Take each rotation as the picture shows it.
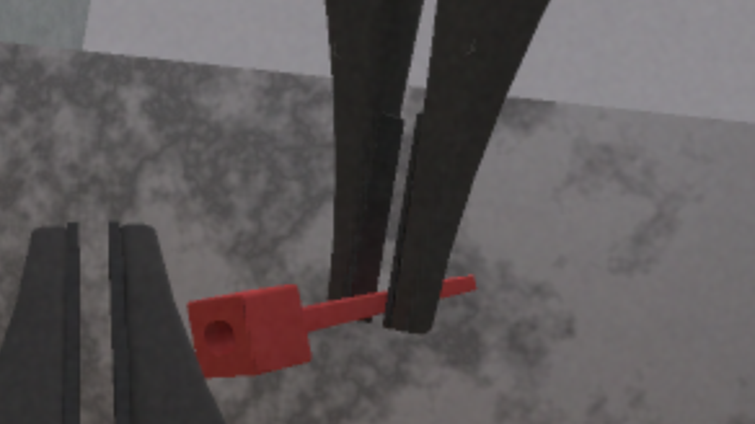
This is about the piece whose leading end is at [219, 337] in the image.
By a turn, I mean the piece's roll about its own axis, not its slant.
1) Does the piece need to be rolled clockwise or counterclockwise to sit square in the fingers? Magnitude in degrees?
clockwise, 15°
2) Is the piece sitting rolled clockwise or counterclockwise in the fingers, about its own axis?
counterclockwise
